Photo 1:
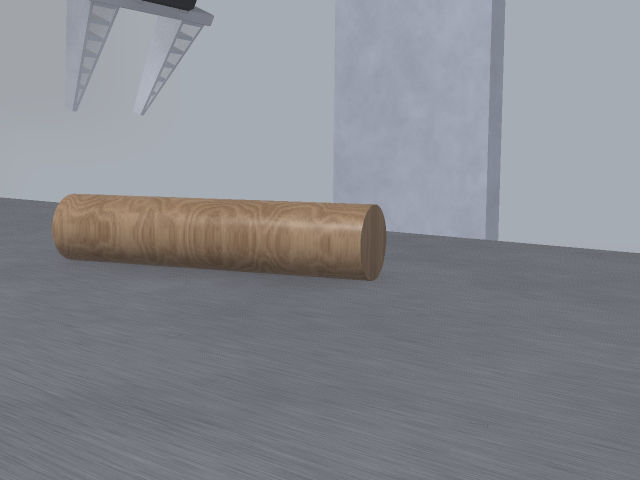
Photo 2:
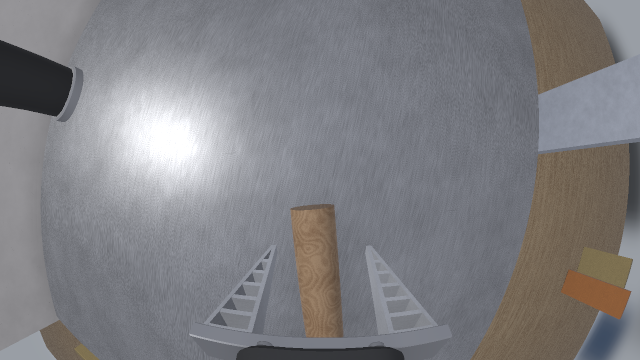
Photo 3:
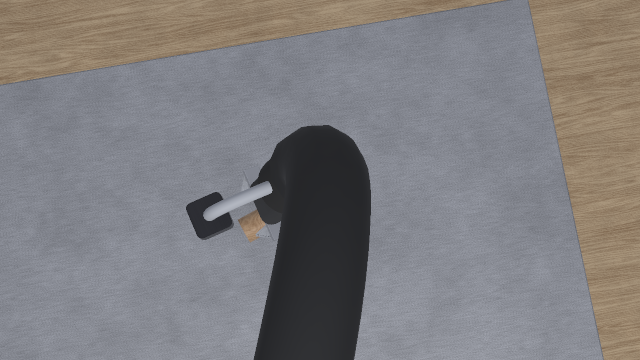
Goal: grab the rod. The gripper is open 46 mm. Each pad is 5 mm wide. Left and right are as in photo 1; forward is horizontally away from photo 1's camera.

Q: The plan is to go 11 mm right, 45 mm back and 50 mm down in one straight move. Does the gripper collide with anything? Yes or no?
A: Yes
